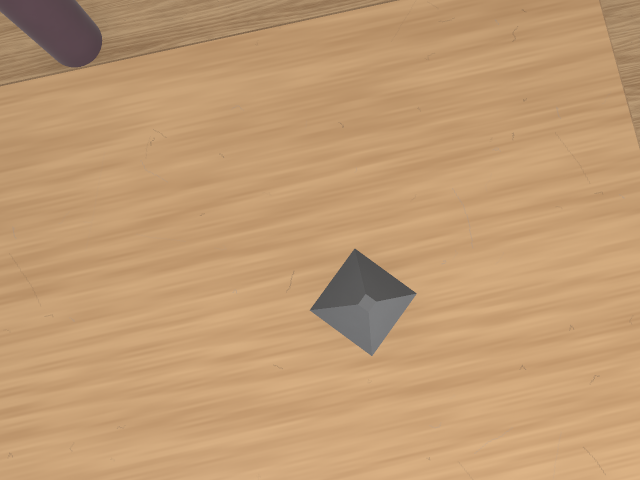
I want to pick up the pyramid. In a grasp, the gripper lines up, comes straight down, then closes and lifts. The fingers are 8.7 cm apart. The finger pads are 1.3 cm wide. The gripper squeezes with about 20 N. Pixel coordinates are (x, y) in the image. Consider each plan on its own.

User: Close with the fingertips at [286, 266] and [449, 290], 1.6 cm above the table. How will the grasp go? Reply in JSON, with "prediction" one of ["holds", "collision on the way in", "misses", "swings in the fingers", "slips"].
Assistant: {"prediction": "slips"}

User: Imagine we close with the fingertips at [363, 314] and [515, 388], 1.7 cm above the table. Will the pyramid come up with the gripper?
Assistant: No

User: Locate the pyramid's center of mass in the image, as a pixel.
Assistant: [364, 302]
